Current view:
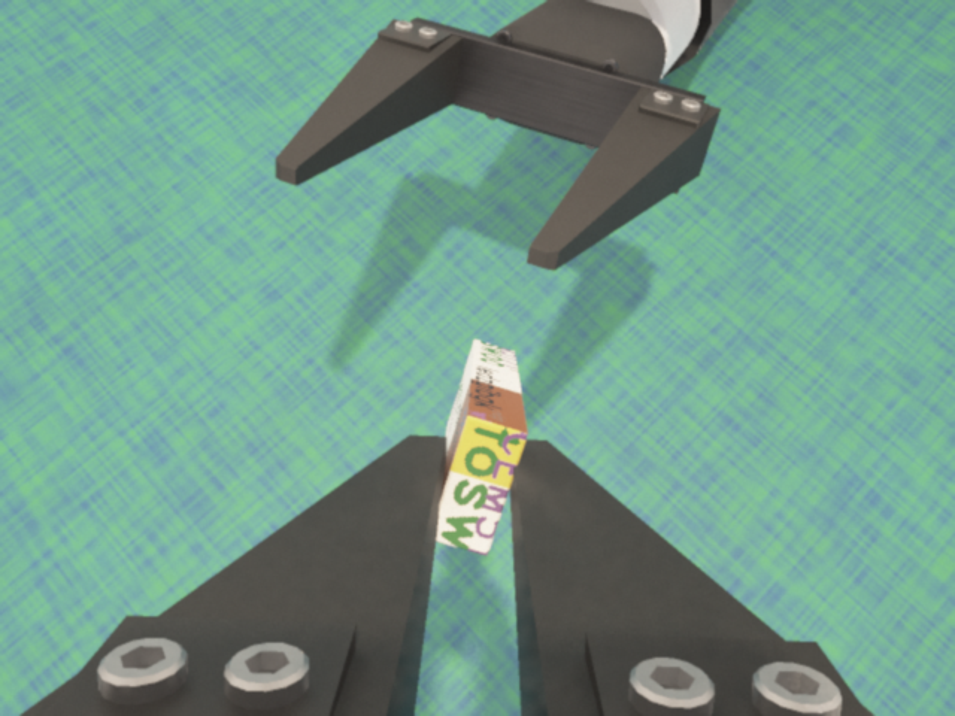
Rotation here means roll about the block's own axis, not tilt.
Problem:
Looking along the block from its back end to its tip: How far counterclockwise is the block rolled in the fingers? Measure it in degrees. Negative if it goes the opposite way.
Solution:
-15.2
